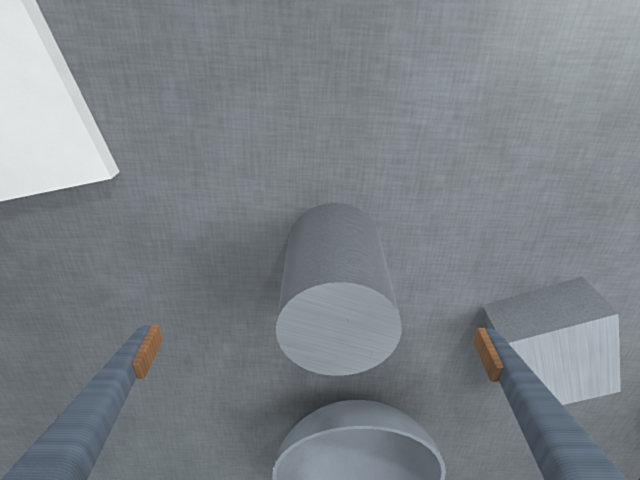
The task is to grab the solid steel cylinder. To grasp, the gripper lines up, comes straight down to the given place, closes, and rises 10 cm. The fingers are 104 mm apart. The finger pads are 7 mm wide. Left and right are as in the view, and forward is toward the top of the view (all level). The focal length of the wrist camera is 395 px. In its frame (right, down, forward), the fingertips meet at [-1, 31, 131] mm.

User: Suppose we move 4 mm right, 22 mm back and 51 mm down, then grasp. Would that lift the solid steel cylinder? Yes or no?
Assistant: Yes

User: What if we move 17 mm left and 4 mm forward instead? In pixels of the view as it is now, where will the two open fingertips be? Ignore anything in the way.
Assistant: [107, 321] and [426, 324]

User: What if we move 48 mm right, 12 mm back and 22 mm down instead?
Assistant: [308, 316] and [570, 318]
